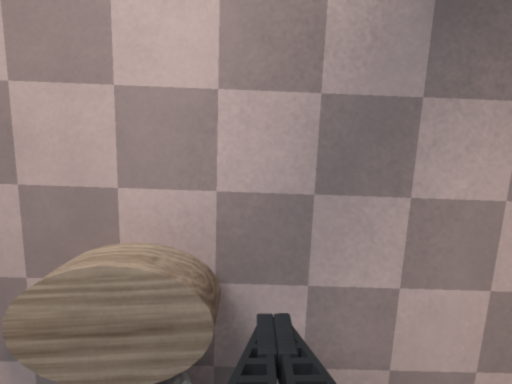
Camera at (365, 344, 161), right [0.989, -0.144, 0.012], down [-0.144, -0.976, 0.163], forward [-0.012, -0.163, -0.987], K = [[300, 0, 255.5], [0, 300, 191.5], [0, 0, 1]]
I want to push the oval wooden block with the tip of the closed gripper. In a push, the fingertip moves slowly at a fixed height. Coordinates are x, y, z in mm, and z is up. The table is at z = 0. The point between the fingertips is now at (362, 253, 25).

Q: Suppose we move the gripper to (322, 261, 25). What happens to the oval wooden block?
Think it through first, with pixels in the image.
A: The push goes from (273, 326) to (189, 323).
In the image, it goes mostly left.
The center of mass is at (123, 311). Projected to the push's height, it's at (116, 320).
The push's line passes through the center of mass.
Pushing left, through the center of mass, slides it with almost no turn.
Answer: It slides along with almost no turn.
